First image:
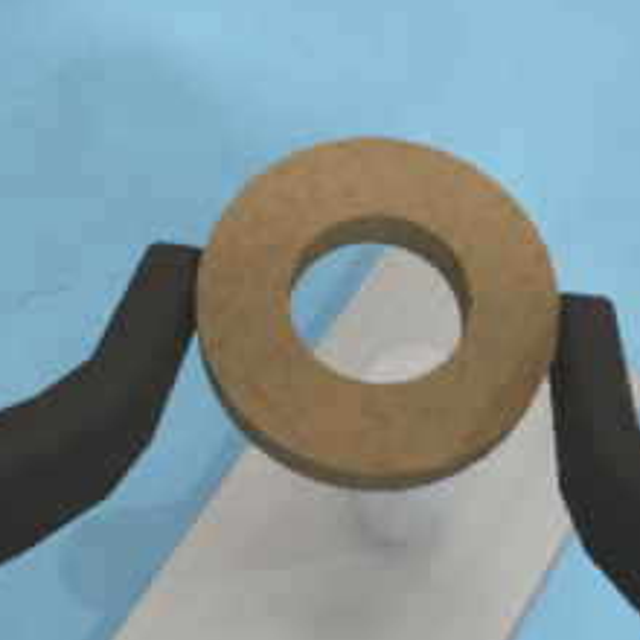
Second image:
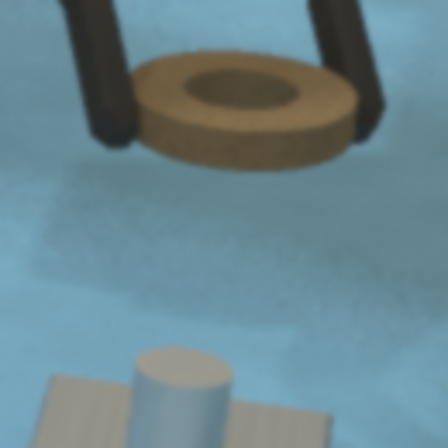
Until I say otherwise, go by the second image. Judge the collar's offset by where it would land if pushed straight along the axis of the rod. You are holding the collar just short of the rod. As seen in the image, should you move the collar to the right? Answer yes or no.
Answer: No

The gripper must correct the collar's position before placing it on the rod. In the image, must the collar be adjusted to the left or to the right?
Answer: To the left

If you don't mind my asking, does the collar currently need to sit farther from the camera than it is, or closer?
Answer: closer

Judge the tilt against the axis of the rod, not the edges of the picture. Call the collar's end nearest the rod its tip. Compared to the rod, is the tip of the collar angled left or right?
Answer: Right.

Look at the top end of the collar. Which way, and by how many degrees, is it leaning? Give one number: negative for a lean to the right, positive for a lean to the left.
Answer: +3°
